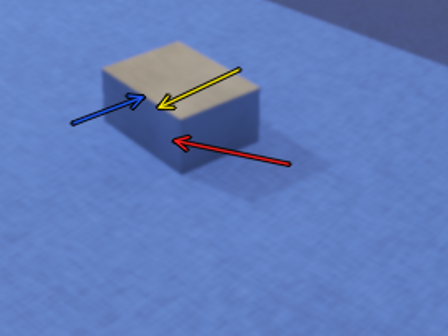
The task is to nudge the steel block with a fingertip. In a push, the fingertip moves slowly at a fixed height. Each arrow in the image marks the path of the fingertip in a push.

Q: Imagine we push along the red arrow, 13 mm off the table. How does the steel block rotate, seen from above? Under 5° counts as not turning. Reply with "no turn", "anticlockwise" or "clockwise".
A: clockwise
